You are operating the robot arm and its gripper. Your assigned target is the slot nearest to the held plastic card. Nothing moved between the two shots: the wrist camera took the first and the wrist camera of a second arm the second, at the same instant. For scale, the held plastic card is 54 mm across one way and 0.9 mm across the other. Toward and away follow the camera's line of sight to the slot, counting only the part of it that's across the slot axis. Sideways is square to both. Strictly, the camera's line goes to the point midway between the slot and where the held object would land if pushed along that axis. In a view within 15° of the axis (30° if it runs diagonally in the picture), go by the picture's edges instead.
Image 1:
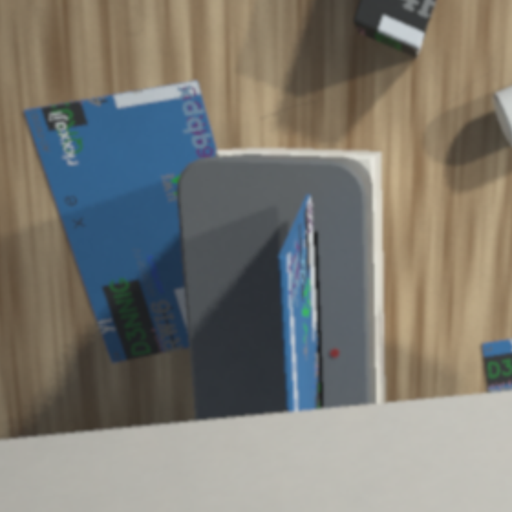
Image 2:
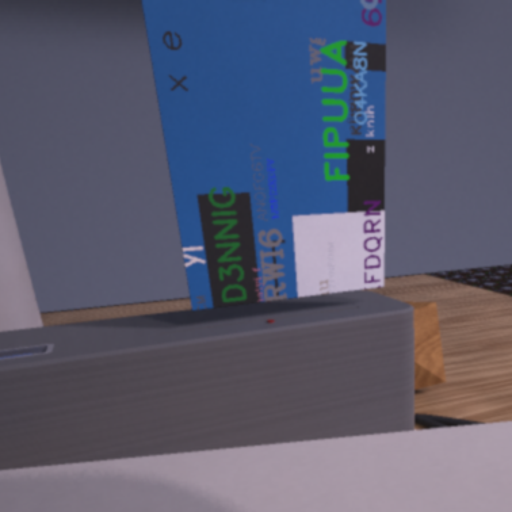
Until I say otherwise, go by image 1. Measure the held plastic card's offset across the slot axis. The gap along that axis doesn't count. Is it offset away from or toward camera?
Toward
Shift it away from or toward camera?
Away
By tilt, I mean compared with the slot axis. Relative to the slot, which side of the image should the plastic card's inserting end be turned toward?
Right
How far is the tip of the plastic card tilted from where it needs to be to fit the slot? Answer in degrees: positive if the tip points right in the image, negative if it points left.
-4.4°
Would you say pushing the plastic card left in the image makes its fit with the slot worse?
Yes
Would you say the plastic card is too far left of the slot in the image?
Yes
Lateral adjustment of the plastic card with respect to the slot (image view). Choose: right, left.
Right
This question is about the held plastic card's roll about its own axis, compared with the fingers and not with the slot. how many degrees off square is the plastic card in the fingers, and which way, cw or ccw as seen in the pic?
5.7° cw
